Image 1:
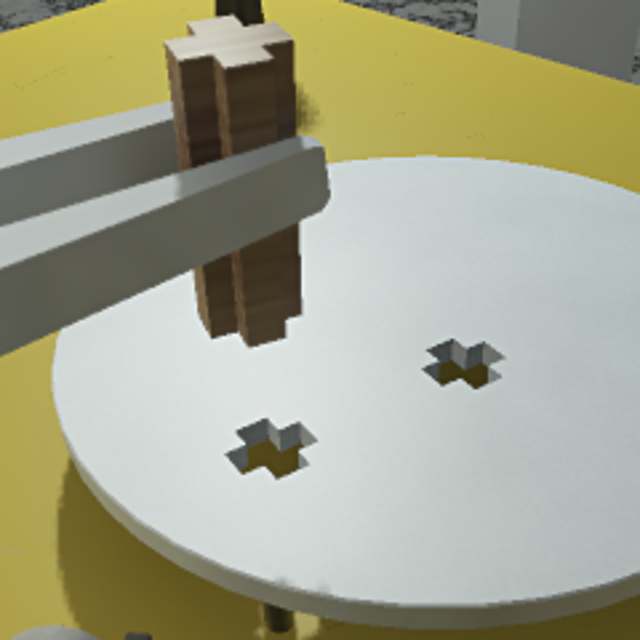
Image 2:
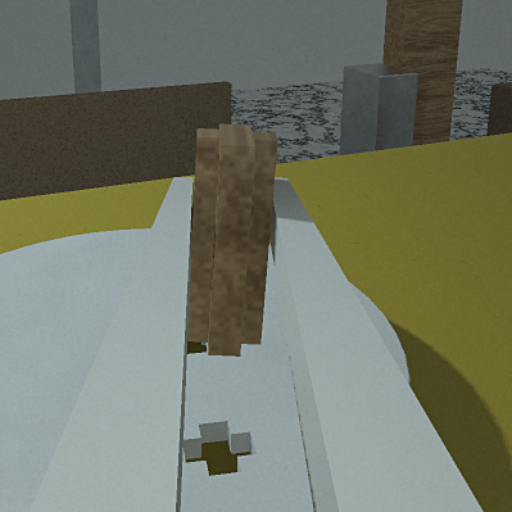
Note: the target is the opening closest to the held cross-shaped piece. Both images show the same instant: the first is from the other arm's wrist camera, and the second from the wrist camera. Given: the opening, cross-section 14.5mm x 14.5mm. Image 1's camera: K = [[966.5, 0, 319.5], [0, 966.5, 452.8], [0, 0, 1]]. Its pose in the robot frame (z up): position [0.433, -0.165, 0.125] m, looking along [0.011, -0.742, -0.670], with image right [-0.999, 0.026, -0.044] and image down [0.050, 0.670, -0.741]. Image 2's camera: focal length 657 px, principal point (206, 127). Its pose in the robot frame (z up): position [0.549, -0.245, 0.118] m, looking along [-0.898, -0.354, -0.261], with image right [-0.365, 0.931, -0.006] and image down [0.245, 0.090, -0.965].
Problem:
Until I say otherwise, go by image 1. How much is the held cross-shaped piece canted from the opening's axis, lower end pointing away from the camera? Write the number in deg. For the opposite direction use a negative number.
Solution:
3
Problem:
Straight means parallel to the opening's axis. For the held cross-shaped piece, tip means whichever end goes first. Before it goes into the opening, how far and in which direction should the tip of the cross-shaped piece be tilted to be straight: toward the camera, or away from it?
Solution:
3° toward the camera
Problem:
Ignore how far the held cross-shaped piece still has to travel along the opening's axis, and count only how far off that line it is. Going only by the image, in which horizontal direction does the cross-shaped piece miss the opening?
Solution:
Leftward
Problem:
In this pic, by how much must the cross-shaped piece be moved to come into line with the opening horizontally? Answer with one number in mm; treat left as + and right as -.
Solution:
-1 mm
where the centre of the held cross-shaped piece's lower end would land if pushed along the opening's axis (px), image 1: (265, 453)
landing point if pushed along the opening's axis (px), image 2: (223, 451)
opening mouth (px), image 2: (218, 446)
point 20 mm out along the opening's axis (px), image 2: (218, 361)
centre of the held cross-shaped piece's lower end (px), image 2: (223, 334)
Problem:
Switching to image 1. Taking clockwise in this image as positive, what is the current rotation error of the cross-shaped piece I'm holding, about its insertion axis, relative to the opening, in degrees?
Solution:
+9°
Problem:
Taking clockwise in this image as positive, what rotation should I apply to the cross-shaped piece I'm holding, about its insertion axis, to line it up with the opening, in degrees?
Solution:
-9°
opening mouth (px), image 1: (271, 447)
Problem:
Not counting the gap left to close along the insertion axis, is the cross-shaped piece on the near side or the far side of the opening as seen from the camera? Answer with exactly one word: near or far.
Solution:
near
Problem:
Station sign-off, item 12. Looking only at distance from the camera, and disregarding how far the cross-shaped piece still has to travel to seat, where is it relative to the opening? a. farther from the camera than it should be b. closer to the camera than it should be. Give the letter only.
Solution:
b
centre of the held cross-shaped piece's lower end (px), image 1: (250, 315)
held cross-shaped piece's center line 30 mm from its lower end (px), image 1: (235, 120)
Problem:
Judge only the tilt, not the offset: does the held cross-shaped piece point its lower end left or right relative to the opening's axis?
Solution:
left
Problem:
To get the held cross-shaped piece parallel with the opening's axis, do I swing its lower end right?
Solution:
yes
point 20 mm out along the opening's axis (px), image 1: (261, 349)
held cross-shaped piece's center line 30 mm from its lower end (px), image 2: (233, 186)
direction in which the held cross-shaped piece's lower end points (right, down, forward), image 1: [0.01, 0.71, 0.71]
